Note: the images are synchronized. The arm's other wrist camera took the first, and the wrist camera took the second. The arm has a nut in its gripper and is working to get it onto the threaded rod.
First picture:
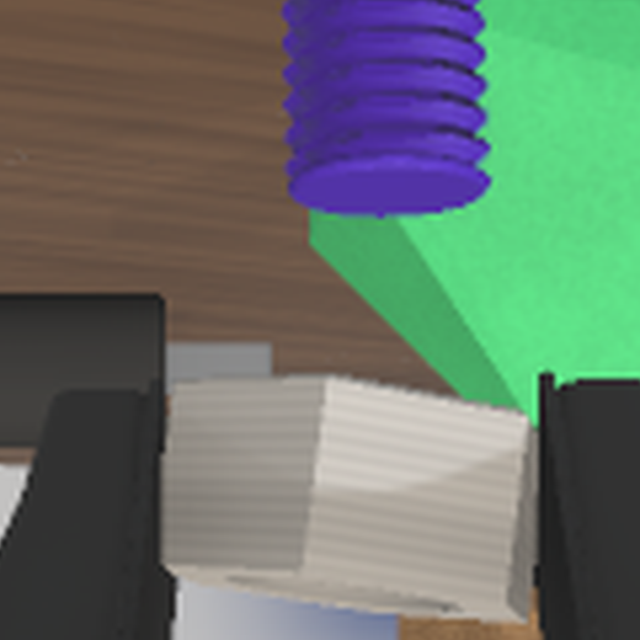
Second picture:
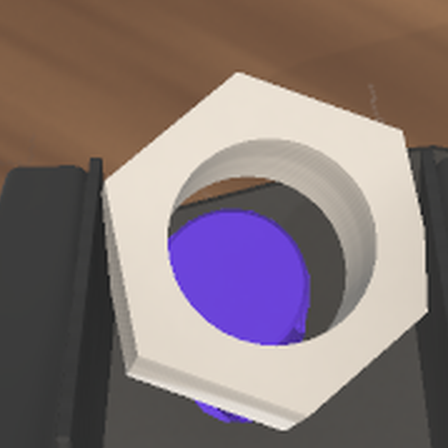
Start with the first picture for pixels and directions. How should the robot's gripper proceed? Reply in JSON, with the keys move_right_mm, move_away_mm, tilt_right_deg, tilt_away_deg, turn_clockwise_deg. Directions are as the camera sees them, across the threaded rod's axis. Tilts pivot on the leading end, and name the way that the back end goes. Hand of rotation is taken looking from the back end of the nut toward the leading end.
{"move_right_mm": 1.3, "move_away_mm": 1.4, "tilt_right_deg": 8, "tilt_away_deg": 1, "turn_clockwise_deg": 0}
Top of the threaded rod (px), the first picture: (388, 193)
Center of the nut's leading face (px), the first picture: (367, 412)
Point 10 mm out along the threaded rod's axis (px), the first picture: (394, 400)
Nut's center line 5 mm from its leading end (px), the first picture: (353, 519)
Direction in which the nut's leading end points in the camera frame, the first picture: [0.13, -0.98, 0.11]
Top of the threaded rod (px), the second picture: (231, 282)
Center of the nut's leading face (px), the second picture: (250, 270)
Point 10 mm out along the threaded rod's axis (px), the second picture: (227, 250)
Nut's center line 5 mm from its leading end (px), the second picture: (263, 254)
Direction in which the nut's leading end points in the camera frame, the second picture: [-0.08, 0.19, 0.98]
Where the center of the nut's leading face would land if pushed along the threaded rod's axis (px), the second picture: (252, 303)
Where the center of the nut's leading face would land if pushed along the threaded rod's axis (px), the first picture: (361, 187)
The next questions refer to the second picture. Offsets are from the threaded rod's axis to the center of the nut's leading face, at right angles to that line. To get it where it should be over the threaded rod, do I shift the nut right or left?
left
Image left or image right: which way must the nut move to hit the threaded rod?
Image left
